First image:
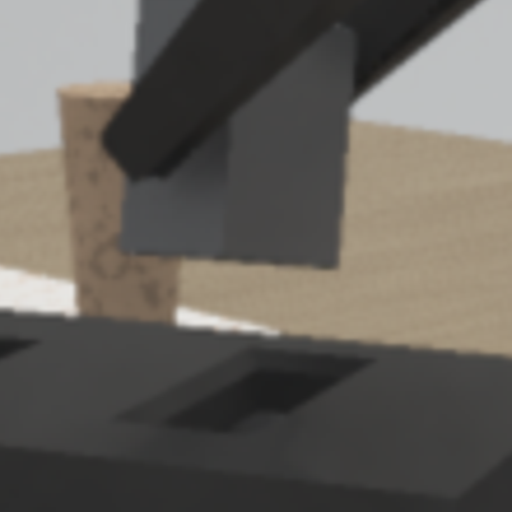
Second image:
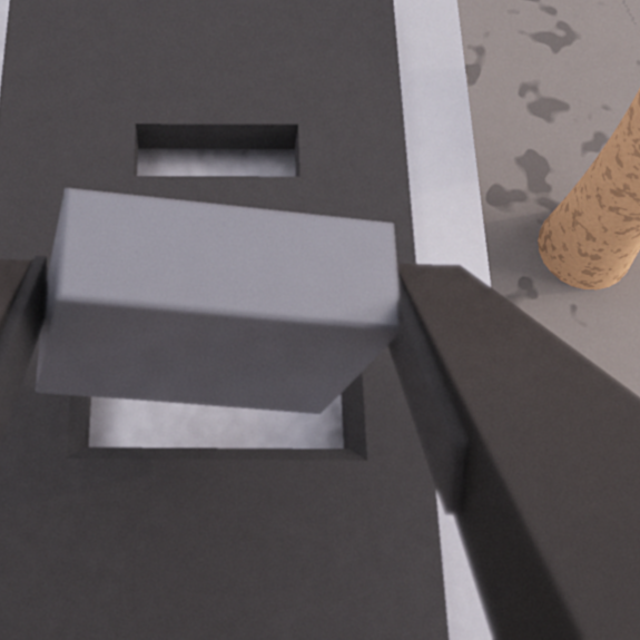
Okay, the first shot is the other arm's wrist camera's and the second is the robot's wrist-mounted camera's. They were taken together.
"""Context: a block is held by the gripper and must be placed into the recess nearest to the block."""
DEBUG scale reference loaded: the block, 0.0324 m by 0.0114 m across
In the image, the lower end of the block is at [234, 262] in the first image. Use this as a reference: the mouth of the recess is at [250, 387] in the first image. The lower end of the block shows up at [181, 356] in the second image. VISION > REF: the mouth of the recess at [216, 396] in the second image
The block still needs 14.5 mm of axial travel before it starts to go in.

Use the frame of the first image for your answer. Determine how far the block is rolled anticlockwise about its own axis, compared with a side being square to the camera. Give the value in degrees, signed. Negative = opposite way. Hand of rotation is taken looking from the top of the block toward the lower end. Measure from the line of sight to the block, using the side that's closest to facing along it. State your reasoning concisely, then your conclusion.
Across its lower end, its midline runs from [185, 259] to [283, 265]
Square to the camera, that would run from [180, 259] to [287, 266]
So it's rolled about 24° clockwise
Answer: -24
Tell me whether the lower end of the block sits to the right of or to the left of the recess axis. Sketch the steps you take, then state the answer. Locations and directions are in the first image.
Lower end at [234, 262], recess at [250, 387]
Gap along the axis ≈ 14.5 mm
Pushed straight in, it lands at [233, 396]
Its miss has a component of 16.4 px to the left
Scale that way ≈ 9.26 px/mm
Offset = 16.4 / 9.26 = 1.8 mm
Answer: left
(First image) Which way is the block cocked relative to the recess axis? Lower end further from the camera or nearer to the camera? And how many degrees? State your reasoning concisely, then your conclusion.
If it were straight, the block would be seen about 79° from end-on
It's seen about 91° from end-on
Its top leans 91 - 79 = 12° further from the camera, so its lower end points nearer to the camera
Answer: 12 degrees nearer
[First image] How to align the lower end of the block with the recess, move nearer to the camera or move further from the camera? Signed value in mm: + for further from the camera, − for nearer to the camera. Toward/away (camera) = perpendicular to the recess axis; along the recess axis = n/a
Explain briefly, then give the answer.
The first image: lower end at [234, 262], recess at [250, 387]
The second image: lower end at [181, 356], recess at [216, 396]
Let g be the gap along the axis, d the offset away from the first image's camera, and s the offset to the right in the first image
s ≈ -1.8 mm
In the first image it looks 13.2 mm out along the axis: 0.97 g + 0.24 d = 13.2
In the second image it looks -4.1 mm across the axis (right is positive): 0.91 d + 0.42 s = -4.1
Solving: g = 14.5 mm, d = -3.7 mm
Answer: 3.7
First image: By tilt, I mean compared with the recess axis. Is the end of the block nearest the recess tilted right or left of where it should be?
left
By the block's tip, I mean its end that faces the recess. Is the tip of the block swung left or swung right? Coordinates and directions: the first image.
It's swung left.
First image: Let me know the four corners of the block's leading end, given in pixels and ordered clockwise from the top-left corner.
[118, 253], [221, 259], [339, 270], [245, 264]
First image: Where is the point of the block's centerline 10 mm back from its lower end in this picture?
[241, 167]
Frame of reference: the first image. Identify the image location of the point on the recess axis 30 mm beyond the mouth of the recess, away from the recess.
[252, 112]
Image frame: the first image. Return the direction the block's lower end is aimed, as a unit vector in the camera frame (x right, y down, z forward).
[-0.07, 0.99, 0.07]
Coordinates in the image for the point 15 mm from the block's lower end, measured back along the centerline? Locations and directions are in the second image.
[208, 306]
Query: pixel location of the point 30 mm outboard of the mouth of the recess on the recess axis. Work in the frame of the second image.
[218, 307]
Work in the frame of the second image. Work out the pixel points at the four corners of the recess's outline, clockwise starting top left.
[87, 350], [345, 352], [350, 444], [82, 442]
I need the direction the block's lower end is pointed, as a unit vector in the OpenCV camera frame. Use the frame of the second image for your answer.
[-0.19, 0.46, 0.87]
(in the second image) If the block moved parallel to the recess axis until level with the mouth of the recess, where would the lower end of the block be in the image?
[183, 395]
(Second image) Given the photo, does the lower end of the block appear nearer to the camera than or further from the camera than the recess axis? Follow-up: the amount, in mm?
0.2 mm further
